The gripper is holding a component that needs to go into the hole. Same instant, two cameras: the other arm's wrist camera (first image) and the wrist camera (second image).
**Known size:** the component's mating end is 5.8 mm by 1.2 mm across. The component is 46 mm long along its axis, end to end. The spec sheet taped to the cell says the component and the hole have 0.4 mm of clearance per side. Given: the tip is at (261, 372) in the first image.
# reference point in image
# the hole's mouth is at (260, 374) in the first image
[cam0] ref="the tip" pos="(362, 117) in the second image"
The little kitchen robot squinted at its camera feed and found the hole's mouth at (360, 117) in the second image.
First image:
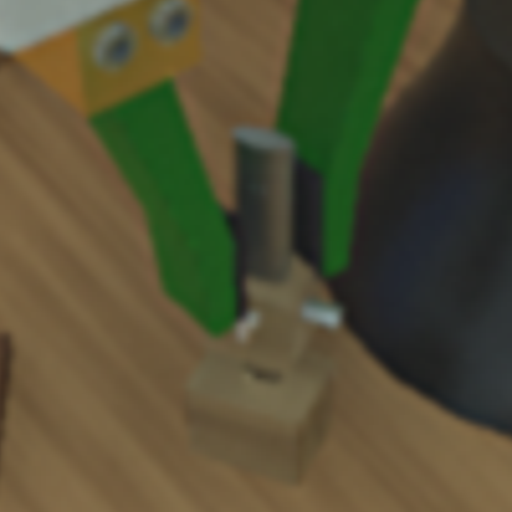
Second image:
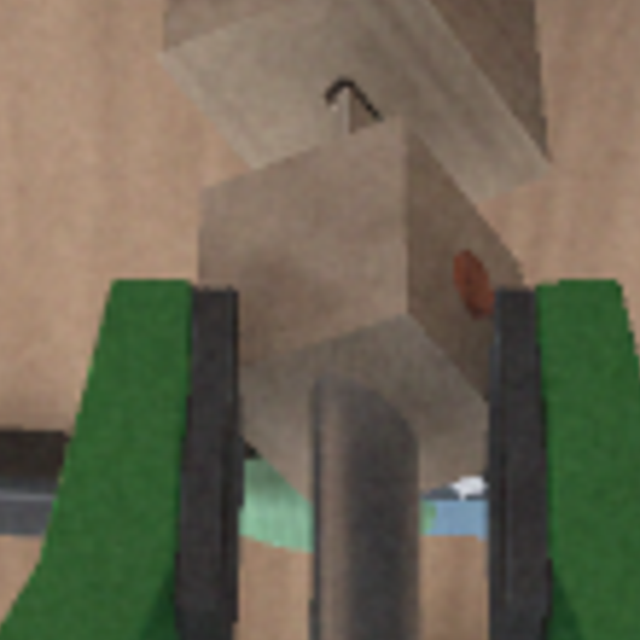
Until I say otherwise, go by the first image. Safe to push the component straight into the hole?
Yes. It's lined up and straight, so push it straight in.
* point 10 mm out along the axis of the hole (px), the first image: (260, 328)
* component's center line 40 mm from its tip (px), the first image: (262, 173)
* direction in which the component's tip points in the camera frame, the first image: [0.02, 0.61, 0.79]
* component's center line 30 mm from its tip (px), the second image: (367, 562)
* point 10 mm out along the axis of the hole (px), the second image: (361, 250)
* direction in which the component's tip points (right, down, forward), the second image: [0.03, -0.61, 0.79]
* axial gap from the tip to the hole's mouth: 0.2 mm
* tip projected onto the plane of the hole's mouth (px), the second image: (362, 116)
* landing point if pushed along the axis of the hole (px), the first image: (261, 373)
